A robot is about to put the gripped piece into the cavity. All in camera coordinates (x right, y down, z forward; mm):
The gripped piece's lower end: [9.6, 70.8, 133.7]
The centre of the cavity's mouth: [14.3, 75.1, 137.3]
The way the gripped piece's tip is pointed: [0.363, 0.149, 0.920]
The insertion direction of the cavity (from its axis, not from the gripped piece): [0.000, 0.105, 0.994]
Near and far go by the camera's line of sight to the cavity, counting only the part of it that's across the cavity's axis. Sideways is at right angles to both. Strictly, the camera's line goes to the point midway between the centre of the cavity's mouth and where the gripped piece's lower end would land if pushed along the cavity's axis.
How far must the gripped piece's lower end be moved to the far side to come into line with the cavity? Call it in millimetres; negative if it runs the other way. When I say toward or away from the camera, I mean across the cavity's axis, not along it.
4.8
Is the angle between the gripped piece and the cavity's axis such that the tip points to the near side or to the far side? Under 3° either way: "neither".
Far side
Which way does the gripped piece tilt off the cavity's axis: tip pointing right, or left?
Right
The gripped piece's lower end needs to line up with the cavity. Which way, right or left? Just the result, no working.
Right
